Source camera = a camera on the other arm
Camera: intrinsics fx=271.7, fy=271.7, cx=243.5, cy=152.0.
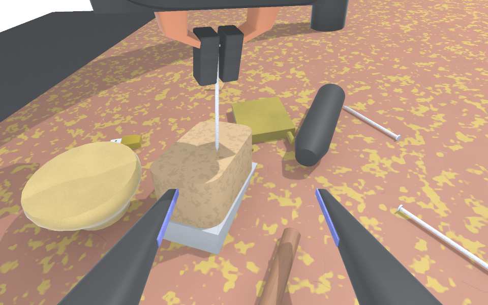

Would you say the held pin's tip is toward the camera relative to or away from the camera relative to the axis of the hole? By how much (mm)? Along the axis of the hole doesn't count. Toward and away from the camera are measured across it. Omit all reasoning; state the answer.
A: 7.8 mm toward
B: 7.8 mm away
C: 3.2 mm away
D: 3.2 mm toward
B
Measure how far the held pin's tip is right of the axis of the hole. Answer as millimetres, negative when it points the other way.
-2.4
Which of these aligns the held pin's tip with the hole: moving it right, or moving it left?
Right
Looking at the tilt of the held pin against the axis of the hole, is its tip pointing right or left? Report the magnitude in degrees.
3° left
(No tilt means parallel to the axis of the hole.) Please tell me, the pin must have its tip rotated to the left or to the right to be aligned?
To the right.
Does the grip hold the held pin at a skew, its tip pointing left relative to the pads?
Yes
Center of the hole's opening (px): (221, 157)
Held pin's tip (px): (217, 150)
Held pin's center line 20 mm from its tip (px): (217, 124)
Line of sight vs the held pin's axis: 61°
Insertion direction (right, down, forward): [0.01, 0.86, 0.51]
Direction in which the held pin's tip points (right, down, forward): [-0.04, 0.87, 0.48]
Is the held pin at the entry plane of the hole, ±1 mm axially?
Yes
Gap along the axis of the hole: 0.5 mm
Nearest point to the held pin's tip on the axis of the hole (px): (221, 156)
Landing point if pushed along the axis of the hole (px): (217, 151)
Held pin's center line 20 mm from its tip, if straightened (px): (215, 124)
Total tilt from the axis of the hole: 4°
